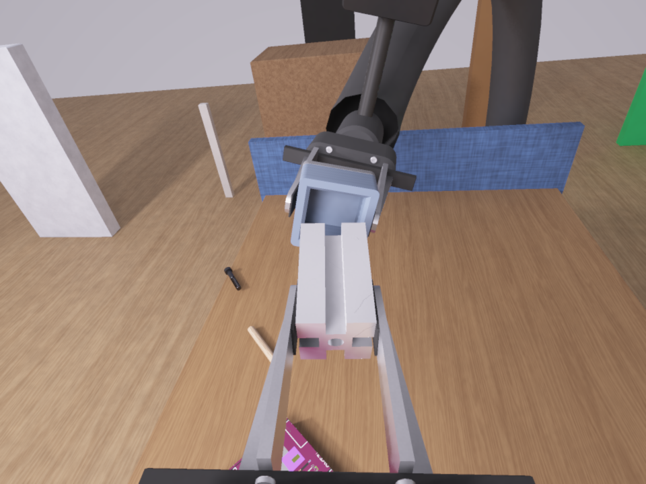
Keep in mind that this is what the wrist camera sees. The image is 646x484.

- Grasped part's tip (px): (332, 244)
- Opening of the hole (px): (333, 219)
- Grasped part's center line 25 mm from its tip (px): (334, 285)
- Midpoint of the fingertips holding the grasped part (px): (334, 291)
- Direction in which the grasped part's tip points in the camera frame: [0.00, -0.74, 0.67]
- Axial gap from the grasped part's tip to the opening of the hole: 25.8 mm
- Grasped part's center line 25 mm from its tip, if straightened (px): (332, 275)
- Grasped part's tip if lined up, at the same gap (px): (332, 244)
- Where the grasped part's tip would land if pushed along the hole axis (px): (333, 219)

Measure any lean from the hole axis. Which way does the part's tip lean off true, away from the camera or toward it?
Toward

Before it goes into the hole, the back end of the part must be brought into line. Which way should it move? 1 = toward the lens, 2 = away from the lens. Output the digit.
1

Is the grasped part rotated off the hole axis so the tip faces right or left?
Left

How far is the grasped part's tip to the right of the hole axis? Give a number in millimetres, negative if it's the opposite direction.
0.0

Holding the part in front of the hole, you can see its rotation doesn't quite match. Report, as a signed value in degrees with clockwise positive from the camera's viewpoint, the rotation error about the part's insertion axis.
-11 degrees

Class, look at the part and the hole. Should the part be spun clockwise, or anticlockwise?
clockwise
